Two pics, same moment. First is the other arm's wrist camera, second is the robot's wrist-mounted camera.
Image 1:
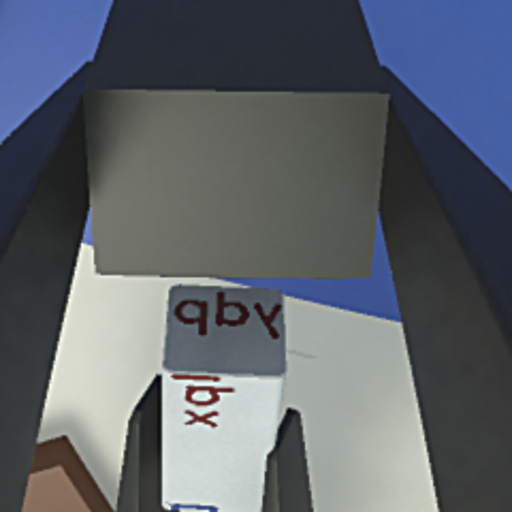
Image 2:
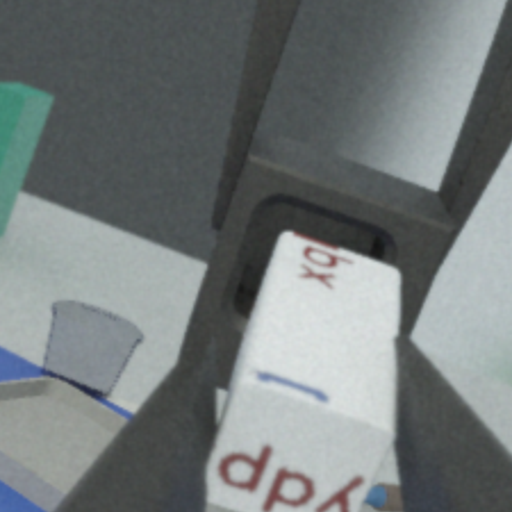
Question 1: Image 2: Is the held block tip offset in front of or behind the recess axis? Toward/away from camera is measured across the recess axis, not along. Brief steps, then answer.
Image 2: tip at [322, 302], recess at [308, 280]
Image 1: tip at [225, 328], recess at [221, 213]
Let g be the gap along the axis, d the offset away from image 2's camera, and s the offset to the right in image 2
s ≈ 2.0 mm
In image 2 it looks 3.3 mm out along the axis: 0.31 g + 0.95 d - 0.02 s = 3.3
In image 1 it looks 17.7 mm out along the axis: 0.84 g - 0.5 d + 0.21 s = 17.7
Solving: g = 19.0 mm, d = -2.7 mm
=> In front

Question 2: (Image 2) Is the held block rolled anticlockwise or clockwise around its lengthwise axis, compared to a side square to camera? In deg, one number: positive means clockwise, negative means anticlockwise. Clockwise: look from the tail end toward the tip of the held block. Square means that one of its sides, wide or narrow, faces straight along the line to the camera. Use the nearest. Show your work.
Across its tip, its midline runs from [263, 281] to [380, 322]
Square to the camera, that would run from [260, 291] to [383, 312]
So it's rolled about 11° clockwise
=> 11

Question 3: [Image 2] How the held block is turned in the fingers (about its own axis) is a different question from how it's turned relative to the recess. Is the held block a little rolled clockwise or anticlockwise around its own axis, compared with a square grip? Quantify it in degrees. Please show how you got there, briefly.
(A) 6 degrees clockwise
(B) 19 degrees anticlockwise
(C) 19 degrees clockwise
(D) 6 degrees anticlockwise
Across its tip, its midline runs from [263, 281] to [380, 322]
Square in the fingers, that would run from [260, 299] to [384, 304]
So it's rolled about 19° clockwise
=> C

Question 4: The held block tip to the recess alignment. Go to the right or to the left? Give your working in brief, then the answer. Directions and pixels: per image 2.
Tip at [322, 302], recess at [308, 280]
Gap along the axis ≈ 19.0 mm
Pushed straight in, it lands at [320, 264]
Its miss has a component of 12.2 px to the right
Scale that way ≈ 6.08 px/mm
Offset = 12.2 / 6.08 = 2.0 mm
=> Left

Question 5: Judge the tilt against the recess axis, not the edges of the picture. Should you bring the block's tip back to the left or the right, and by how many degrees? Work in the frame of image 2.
The left, 6°

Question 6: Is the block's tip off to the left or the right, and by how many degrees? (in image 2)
The right, 6°

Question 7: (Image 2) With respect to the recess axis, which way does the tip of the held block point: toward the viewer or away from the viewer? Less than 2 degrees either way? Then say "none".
Toward

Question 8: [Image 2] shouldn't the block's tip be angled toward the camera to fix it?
no

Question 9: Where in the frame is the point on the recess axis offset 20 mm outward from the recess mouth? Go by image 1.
[220, 320]

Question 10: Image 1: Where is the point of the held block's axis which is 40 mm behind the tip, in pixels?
[214, 468]

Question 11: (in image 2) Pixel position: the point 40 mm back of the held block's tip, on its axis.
[294, 462]

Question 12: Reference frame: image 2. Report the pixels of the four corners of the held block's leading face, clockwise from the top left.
[283, 227], [403, 270], [358, 372], [244, 332]

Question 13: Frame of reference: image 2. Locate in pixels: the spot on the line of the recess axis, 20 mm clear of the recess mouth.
[309, 321]

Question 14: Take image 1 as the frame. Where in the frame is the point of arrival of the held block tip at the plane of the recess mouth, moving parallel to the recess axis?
[227, 225]
